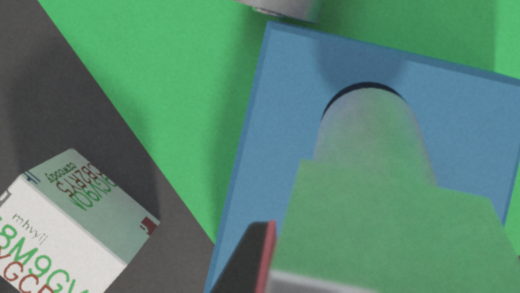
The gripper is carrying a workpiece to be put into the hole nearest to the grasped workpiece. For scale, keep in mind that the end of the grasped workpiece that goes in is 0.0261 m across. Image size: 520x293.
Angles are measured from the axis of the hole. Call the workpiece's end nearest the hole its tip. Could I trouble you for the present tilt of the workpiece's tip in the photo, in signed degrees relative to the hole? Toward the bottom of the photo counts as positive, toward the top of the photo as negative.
-7°
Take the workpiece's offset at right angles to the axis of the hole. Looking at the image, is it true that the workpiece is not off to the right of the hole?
Yes
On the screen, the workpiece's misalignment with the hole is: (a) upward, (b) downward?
(a) upward
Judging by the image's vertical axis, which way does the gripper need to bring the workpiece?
Down
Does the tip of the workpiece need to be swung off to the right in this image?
No.
